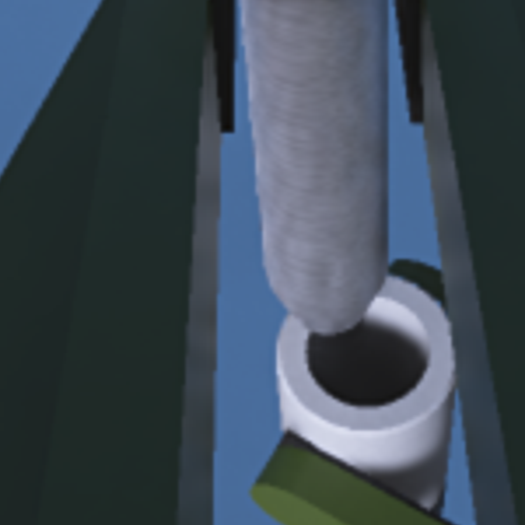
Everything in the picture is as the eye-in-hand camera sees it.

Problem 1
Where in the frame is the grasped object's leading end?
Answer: [328, 299]
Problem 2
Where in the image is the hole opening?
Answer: [367, 351]
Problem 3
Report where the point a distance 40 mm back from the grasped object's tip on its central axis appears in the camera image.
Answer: [315, 28]
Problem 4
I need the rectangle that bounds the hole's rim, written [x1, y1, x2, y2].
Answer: [305, 296, 430, 407]
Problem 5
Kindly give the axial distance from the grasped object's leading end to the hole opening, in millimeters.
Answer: 1.7 mm
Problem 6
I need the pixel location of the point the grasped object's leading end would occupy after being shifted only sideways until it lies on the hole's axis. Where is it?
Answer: [367, 343]
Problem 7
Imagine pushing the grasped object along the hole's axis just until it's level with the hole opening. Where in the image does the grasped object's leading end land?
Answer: [329, 307]
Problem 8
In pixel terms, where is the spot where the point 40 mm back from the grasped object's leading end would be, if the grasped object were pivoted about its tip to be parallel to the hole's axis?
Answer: [320, 63]
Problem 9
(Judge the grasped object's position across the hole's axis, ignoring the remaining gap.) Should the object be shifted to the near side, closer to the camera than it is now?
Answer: Yes
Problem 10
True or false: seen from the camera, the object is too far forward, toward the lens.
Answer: False
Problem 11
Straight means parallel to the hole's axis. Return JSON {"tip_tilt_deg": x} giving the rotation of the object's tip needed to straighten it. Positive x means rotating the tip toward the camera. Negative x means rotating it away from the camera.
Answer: {"tip_tilt_deg": -4}
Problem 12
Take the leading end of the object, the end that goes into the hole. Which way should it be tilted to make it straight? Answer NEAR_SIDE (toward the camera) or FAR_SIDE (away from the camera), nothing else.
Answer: FAR_SIDE
